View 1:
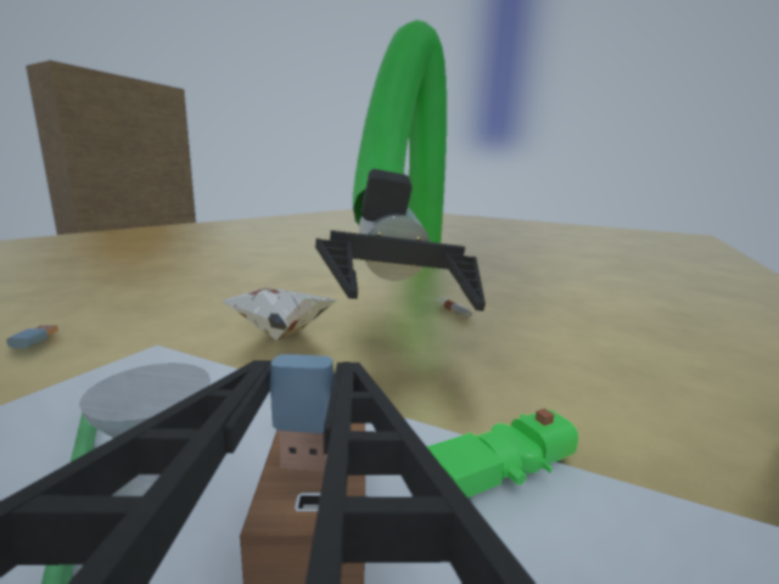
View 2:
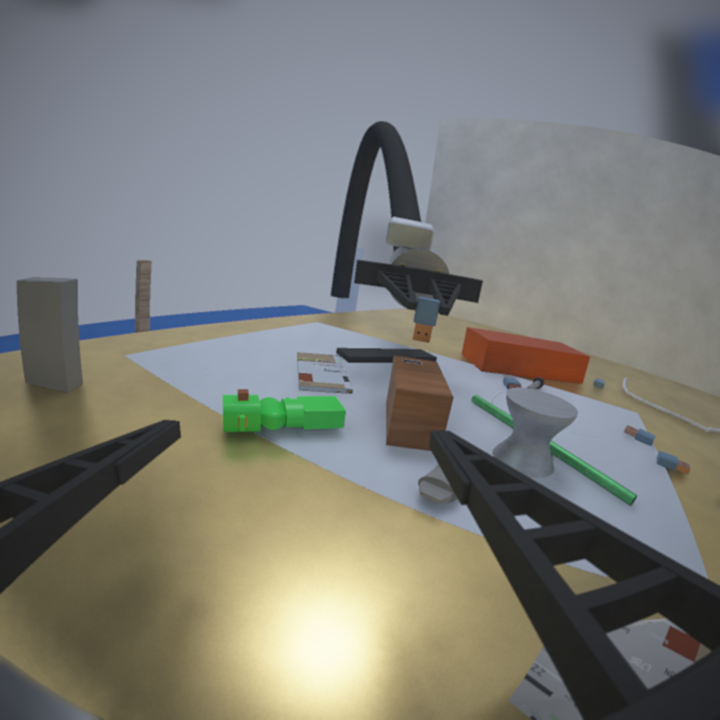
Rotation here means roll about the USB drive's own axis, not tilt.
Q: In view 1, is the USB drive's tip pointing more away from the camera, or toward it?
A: away
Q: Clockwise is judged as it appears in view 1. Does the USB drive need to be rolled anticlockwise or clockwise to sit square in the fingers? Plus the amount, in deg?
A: anticlockwise, 6°
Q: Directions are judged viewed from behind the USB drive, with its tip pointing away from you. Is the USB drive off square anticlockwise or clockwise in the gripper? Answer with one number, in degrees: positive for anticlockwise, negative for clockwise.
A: -6
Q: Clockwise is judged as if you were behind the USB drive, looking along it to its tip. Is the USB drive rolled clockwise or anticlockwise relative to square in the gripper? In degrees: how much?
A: clockwise, 6°
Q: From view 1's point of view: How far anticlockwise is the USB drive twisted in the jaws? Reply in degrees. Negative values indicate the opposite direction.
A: -6
